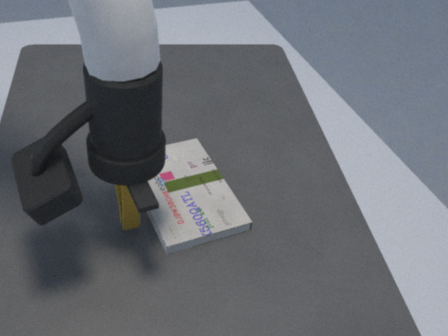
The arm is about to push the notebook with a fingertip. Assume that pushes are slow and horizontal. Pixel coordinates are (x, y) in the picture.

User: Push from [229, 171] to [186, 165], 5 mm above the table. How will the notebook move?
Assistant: It slides, and turns counterclockwise by about 20° (seen from above).

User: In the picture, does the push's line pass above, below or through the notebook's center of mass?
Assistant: Above it

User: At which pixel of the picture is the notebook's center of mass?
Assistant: [183, 190]

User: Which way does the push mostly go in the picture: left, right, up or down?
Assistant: left
